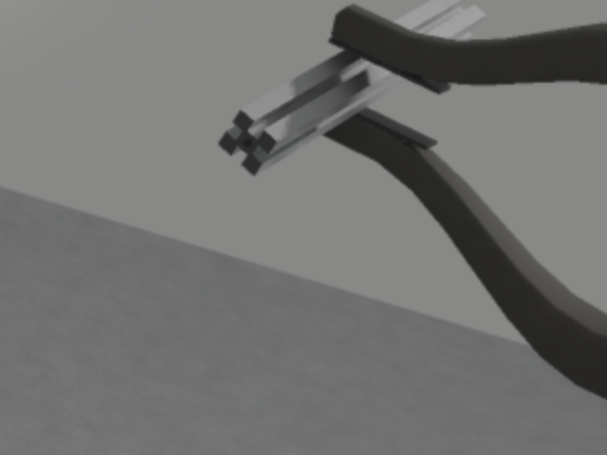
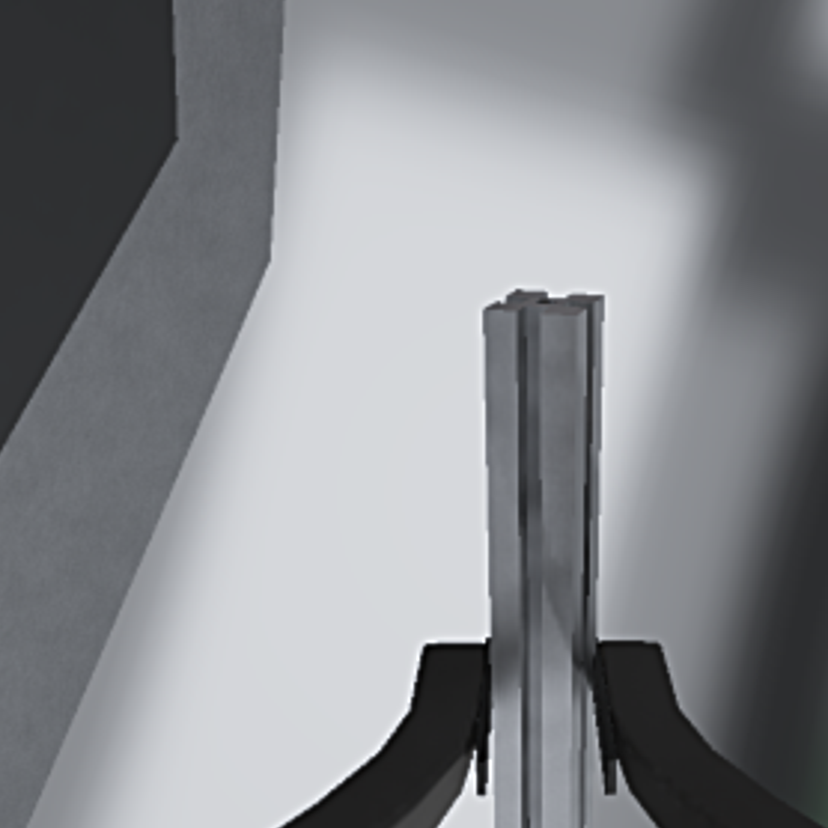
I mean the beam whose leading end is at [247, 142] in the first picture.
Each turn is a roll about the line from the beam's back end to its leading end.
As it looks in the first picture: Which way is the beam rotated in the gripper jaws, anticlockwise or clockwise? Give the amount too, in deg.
20 degrees clockwise

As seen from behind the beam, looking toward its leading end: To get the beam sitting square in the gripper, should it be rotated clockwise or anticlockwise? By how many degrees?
20 degrees clockwise
